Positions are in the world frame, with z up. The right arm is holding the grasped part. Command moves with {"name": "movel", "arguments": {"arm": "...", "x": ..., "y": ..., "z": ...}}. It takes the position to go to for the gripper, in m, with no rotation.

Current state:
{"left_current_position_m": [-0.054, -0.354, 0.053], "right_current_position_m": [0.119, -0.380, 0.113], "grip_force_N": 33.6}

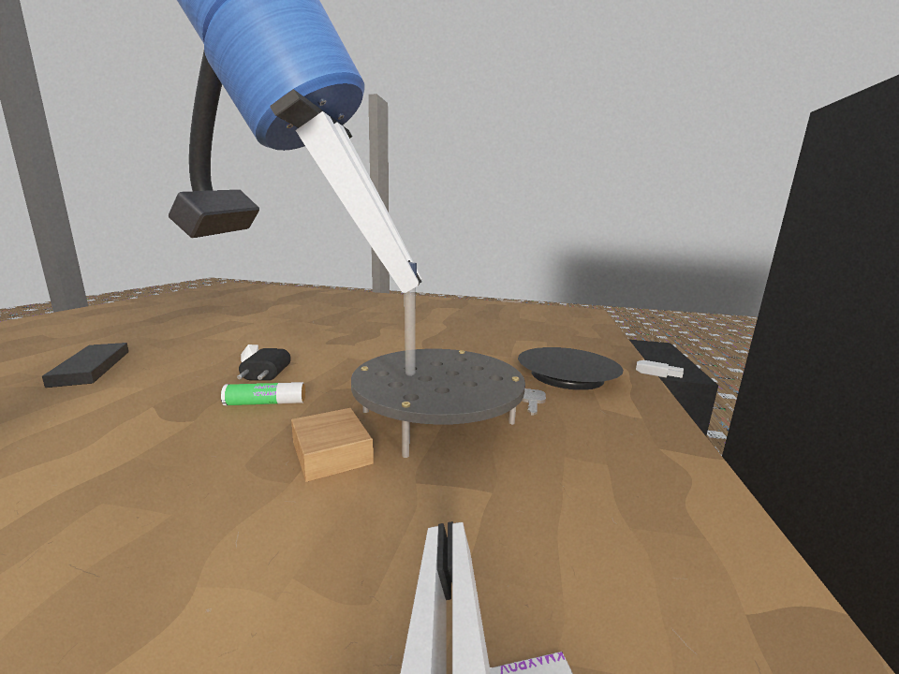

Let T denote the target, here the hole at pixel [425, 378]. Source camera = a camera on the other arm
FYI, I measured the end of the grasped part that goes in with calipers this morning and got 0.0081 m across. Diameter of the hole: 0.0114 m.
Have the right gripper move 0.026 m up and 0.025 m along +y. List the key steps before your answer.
Now at [0.119, -0.380, 0.113]
Move by [0.000, 0.025, 0.026]
x: 0.119 + 0.000 = 0.119
y: -0.380 + 0.025 = -0.355
z: 0.113 + 0.026 = 0.139
=> {"name": "movel", "arguments": {"arm": "right", "x": 0.119, "y": -0.355, "z": 0.139}}
